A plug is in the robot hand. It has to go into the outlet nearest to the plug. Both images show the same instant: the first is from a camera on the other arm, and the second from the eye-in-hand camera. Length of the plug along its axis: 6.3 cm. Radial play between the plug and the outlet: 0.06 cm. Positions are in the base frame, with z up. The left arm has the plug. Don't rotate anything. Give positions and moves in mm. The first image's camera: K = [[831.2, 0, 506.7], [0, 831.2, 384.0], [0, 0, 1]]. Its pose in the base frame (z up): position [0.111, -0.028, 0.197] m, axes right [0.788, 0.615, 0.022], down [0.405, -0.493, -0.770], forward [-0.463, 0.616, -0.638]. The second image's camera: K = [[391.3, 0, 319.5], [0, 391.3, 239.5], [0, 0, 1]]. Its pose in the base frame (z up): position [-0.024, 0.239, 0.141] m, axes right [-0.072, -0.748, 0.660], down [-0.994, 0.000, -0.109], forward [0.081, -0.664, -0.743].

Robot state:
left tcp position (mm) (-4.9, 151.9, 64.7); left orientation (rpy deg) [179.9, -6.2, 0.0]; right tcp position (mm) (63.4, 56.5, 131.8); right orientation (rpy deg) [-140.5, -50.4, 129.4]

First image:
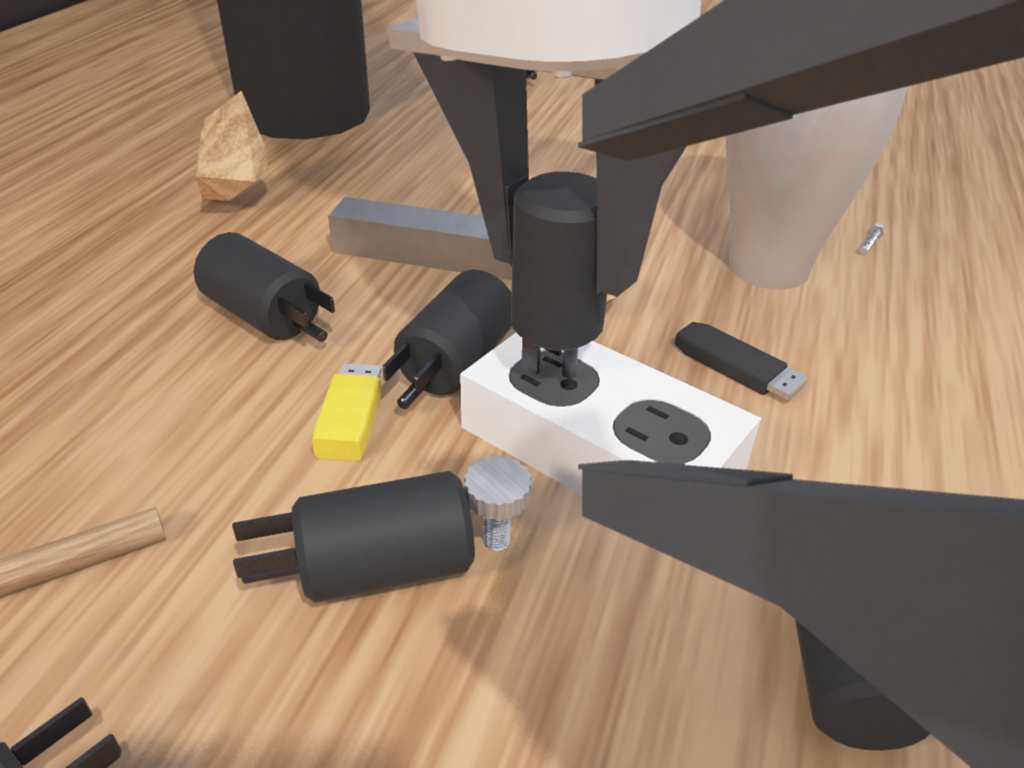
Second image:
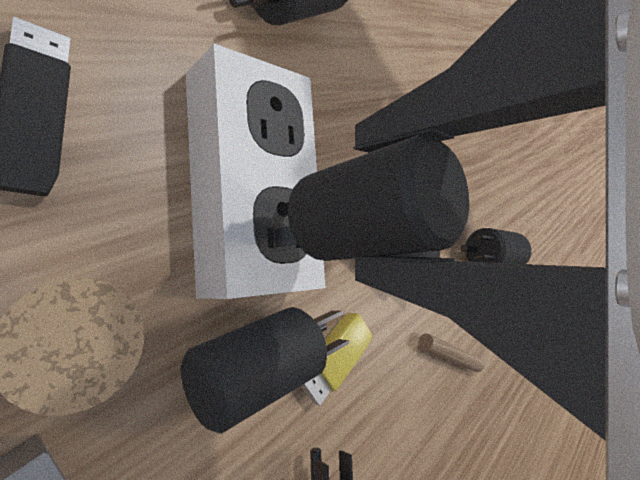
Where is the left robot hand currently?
(-4.9, 151.9, 64.7)
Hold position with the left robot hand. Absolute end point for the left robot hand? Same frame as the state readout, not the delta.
(-4.9, 151.9, 64.7)
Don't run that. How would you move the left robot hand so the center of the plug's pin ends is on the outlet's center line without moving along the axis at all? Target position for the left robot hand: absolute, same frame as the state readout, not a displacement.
(-4.5, 151.7, 64.7)
